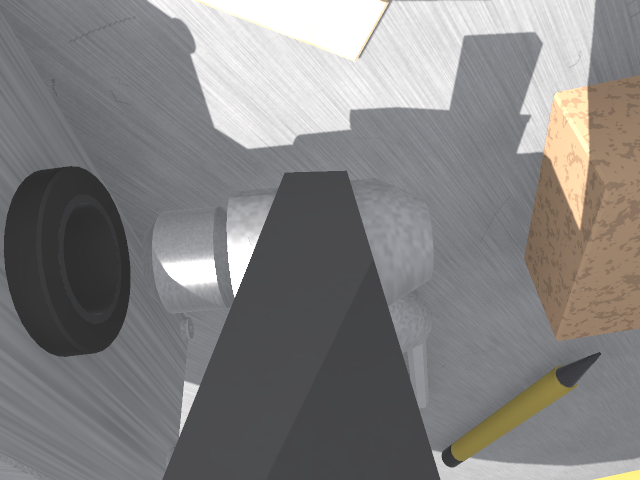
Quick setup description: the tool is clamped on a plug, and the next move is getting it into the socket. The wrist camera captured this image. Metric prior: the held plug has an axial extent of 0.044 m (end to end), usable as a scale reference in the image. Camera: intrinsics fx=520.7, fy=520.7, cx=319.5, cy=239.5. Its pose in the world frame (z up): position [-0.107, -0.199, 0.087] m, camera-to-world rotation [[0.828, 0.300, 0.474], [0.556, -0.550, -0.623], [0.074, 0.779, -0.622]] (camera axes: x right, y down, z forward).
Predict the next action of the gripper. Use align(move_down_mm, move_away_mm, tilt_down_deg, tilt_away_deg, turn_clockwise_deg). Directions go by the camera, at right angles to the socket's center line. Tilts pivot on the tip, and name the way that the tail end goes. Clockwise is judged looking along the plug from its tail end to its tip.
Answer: align(-1.9, -6.9, -1, -1, 0)
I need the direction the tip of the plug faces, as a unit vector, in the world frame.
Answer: [-0.79, -0.62, -0.01]
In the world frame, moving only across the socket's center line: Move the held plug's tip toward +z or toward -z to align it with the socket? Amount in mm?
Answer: 3 mm +z
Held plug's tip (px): (154, 263)
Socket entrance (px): (93, 258)
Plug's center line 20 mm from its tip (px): (277, 252)
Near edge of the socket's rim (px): (64, 261)
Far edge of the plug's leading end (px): (165, 262)
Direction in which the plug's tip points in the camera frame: [-1.00, 0.09, 0.02]
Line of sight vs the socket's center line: 65 deg
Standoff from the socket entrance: 7 mm
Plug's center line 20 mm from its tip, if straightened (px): (276, 249)
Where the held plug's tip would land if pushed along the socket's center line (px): (114, 268)
